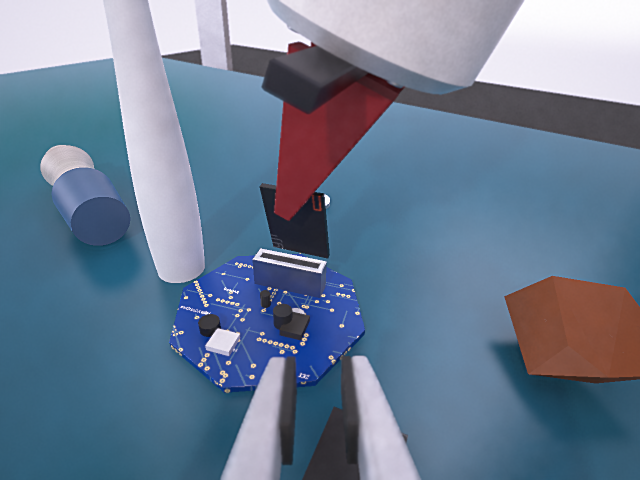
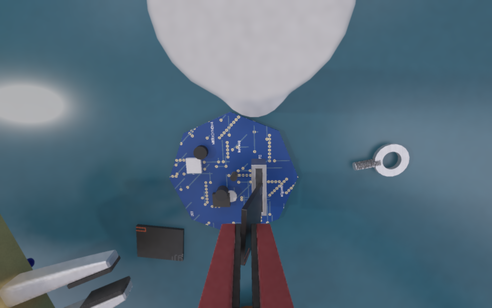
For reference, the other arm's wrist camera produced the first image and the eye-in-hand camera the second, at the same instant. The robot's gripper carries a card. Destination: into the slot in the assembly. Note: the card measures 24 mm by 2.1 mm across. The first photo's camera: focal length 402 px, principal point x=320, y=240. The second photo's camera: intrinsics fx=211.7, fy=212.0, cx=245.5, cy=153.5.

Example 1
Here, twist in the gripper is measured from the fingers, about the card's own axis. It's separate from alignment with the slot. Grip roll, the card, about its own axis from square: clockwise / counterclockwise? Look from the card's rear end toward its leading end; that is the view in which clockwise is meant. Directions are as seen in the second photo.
clockwise
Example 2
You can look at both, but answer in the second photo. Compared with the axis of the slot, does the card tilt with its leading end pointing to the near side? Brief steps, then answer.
Leading end at x=259, y=204
30 mm back along its center line: x=244, y=235
If it were straight, that would be at x=261, y=239
The difference has a component of 3.2 px to the near side
At about 2.26 px/mm, that's 3.2 / 2.26 = 1.4 mm
Its rear end leans asin(1.4 / 30) = 3° that way, so its leading end points to the far side
So: no
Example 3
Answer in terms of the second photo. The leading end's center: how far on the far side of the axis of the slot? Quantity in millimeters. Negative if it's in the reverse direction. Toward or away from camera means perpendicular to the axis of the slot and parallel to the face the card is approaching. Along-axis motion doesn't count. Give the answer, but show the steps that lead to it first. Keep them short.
The second photo: leading end at x=259, y=204, slot at x=259, y=191
The first photo: leading end at x=301, y=251, slot at x=289, y=259
Let g be the gap along the axis, d the offset away from the second photo's camera, and s the offset to the right in the second photo
s ≈ 0.1 mm
In the second photo it looks 6.8 mm out along the axis: 0.39 g + 0.92 d = 6.8
In the first photo it looks 3.4 mm out along the axis: 0.8 g - 0.2 d + 0.56 s = 3.4
Solving: g = 5.5 mm, d = 5.1 mm
So: 5.1
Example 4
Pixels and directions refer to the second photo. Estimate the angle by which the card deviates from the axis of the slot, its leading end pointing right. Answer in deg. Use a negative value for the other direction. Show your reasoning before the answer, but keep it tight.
Leading end at x=259, y=204
30 mm back along its center line: x=244, y=235
If it were straight, that would be at x=261, y=239
The difference has a component of 17.0 px left
At about 2.54 px/mm, that's 17.0 / 2.54 = 6.7 mm
Its rear end leans asin(6.7 / 30) = 13° that way, so its leading end points right
So: 13
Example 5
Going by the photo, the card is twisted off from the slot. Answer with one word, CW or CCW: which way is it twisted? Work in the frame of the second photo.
CW
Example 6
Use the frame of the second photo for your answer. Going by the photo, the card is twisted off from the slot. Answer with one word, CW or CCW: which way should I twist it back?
CCW
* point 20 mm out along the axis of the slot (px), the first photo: x=288, y=218
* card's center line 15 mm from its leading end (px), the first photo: x=296, y=224
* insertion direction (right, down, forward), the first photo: [-0.03, 0.83, 0.56]
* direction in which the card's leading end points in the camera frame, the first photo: [0.08, 0.70, 0.71]
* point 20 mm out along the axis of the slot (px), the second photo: x=259, y=208
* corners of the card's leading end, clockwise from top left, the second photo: x=259, y=182, x=263, y=183, x=260, y=225, x=256, y=224
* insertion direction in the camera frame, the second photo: [0.04, -0.23, 0.97]
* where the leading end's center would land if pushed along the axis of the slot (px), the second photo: x=259, y=199
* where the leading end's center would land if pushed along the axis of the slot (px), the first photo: x=301, y=261
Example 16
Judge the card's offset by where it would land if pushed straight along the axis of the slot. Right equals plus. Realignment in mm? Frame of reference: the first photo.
-4.8 mm
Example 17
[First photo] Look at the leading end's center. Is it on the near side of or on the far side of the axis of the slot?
near side
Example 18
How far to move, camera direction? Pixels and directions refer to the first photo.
1.5 mm away from the camera.
